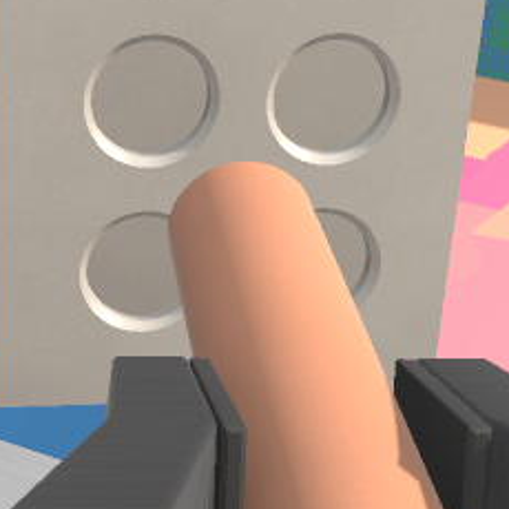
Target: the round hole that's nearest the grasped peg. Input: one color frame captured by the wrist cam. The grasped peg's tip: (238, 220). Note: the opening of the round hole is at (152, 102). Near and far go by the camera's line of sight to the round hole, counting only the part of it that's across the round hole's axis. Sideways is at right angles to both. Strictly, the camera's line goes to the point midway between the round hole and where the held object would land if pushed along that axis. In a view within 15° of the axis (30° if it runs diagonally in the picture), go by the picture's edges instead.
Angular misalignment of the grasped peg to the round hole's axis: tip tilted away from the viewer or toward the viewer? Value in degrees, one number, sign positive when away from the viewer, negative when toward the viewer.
-3.0

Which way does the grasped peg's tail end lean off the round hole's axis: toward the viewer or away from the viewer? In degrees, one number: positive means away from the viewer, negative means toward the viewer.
3.0

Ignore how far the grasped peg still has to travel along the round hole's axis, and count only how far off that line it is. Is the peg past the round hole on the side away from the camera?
Yes

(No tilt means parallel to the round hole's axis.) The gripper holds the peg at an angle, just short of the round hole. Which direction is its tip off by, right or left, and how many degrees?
Right, 6.1 degrees

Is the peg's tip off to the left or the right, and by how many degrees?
The right, 6.1°

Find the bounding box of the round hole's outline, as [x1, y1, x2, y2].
[92, 43, 211, 159]

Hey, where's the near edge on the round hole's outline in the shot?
(123, 51)

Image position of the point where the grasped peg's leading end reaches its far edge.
(262, 263)

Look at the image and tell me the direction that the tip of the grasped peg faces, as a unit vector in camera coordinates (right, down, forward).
[-0.02, -0.47, 0.88]

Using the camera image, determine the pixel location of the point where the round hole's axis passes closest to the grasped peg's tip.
(203, 195)

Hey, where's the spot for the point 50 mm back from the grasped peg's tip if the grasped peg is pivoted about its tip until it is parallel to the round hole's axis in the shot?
(352, 413)

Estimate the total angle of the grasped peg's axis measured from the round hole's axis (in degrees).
6.8°
